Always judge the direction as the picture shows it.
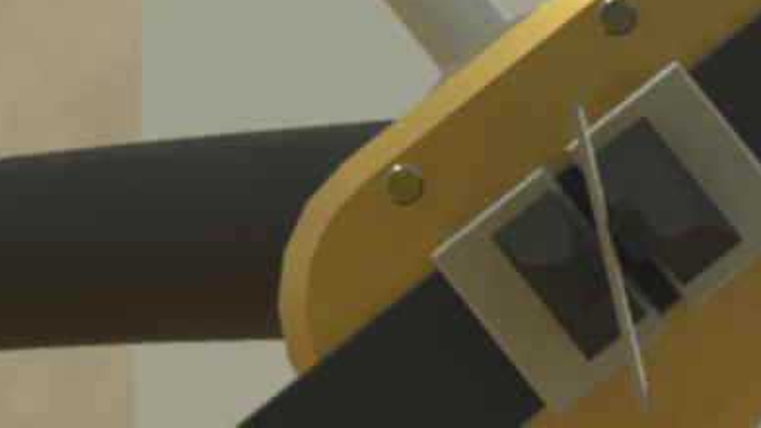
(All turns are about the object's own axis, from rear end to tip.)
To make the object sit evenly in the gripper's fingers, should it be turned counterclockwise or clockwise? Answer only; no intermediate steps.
Counterclockwise
